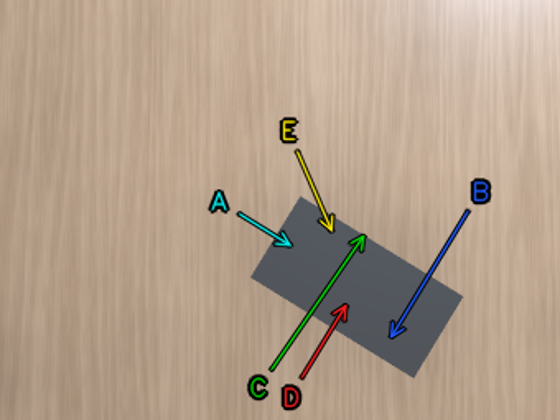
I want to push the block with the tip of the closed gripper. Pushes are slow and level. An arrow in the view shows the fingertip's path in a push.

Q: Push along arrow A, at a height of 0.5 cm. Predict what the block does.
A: It slides along with almost no turn.
